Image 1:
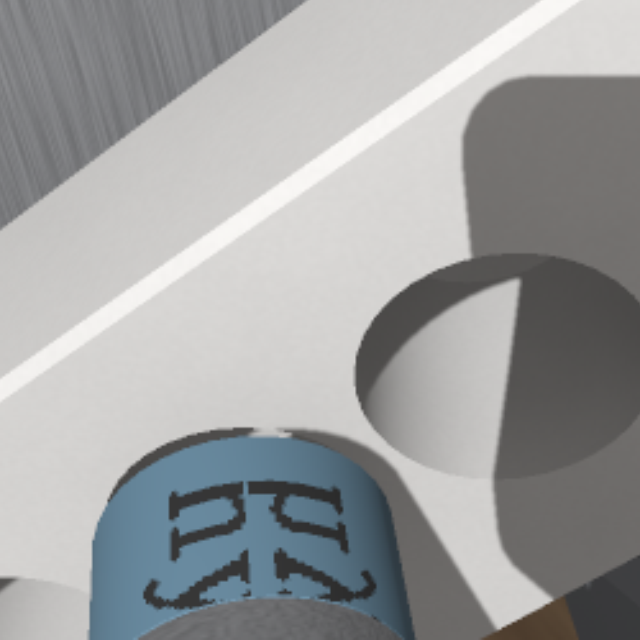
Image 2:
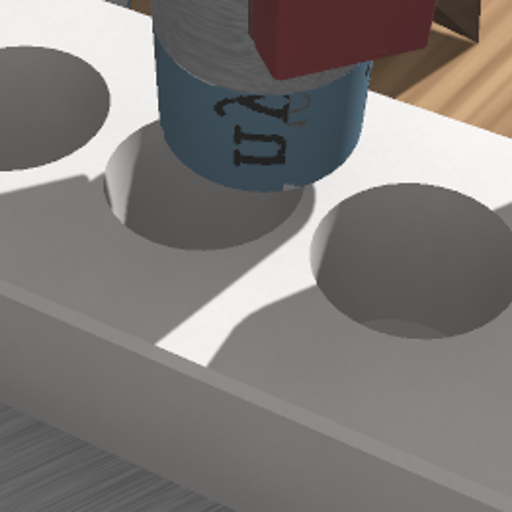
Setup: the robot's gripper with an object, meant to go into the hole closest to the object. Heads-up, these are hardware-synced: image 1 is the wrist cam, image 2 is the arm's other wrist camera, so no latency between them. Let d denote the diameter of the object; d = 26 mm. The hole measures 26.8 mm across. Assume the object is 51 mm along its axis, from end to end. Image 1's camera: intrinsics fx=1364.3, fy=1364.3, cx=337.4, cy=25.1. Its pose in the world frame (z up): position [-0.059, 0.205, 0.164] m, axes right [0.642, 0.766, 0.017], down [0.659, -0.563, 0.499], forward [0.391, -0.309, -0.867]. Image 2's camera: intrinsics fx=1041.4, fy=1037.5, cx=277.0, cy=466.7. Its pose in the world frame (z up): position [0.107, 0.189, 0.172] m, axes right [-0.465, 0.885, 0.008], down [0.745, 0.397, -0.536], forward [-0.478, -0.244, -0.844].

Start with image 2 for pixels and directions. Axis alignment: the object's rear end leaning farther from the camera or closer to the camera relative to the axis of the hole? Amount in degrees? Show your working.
If it were straight, the object would be seen about 51° from end-on
It's seen about 46° from end-on
Its rear end leans 51 - 46 = 5° closer to the camera, so its leading end points farther from the camera
Answer: 5° closer
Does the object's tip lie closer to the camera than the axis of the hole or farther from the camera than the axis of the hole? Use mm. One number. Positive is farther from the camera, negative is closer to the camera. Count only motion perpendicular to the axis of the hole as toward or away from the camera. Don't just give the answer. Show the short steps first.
Image 2: leading end at (261, 116), hole at (204, 177)
Image 1: leading end at (244, 540), hole at (246, 529)
Let g be the gap along the axis, d the offset away from image 2's camera, and s the offset to the right in image 2
s ≈ 7.7 mm
In image 2 it looks 7.1 mm out along the axis: 0.74 g + 0.67 d - 0.02 s = 7.1
In image 1 it looks -0.1 mm across the axis (right is positive): -0.96 d + 0.27 s = -0.1
Solving: g = 7.7 mm, d = 2.3 mm
Answer: +2.3
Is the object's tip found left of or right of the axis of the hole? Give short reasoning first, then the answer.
Leading end at (261, 116), hole at (204, 177)
Gap along the axis ≈ 7.8 mm
Pushed straight in, it lands at (261, 163)
Its miss has a component of 57.4 px right
Scale that way ≈ 7.49 px/mm
Offset = 57.4 / 7.49 = 7.7 mm
Answer: right
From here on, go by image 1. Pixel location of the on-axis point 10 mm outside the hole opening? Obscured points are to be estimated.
(241, 622)
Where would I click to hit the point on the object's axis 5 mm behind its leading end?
(247, 589)
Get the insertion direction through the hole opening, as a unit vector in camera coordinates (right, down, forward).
[-0.02, -0.50, 0.87]
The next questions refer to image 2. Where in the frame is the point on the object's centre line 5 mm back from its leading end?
(262, 86)
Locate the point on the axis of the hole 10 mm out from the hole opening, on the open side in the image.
(200, 115)
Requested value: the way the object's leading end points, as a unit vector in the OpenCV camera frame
[-0.05, 0.45, 0.89]
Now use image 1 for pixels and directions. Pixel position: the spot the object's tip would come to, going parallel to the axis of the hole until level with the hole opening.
(248, 470)
